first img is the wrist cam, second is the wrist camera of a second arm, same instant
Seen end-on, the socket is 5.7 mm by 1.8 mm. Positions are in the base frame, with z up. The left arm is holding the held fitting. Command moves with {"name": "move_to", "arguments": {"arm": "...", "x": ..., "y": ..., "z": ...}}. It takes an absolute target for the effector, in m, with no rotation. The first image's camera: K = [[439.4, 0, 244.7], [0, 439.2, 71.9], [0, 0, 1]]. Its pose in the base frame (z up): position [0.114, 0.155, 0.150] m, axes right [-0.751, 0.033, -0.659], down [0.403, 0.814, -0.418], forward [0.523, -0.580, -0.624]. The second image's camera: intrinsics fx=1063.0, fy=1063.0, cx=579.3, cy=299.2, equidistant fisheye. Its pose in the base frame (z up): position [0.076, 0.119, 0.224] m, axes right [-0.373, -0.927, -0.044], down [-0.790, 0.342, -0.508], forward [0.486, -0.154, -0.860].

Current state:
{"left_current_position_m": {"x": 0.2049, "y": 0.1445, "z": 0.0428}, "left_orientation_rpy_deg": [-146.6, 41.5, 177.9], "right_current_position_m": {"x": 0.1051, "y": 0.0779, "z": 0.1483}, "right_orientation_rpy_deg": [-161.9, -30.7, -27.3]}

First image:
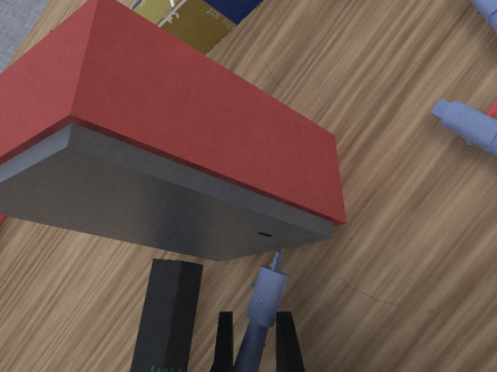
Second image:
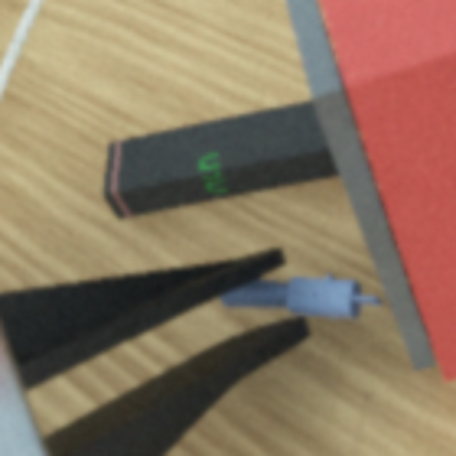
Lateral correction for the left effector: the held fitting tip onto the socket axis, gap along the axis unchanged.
{"name": "move_to", "arguments": {"arm": "left", "x": 0.2016, "y": 0.1446, "z": 0.0533}}
